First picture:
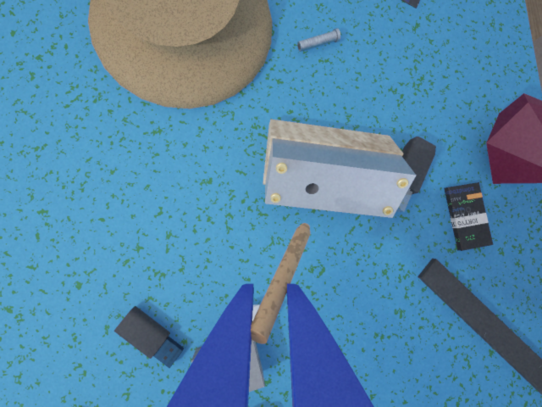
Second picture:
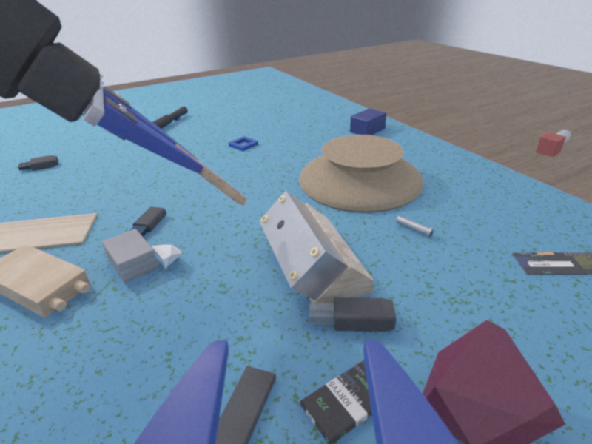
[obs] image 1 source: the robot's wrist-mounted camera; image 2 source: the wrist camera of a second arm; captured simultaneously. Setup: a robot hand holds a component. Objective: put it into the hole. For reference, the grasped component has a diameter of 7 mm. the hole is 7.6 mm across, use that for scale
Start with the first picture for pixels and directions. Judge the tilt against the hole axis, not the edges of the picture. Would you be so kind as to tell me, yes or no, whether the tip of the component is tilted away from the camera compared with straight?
Yes
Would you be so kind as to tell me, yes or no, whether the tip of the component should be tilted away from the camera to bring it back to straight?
No
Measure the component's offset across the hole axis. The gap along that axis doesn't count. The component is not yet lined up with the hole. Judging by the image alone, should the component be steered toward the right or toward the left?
Toward the right
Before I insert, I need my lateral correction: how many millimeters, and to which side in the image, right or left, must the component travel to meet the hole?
7 mm, right
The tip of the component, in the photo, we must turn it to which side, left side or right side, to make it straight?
left
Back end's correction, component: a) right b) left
a
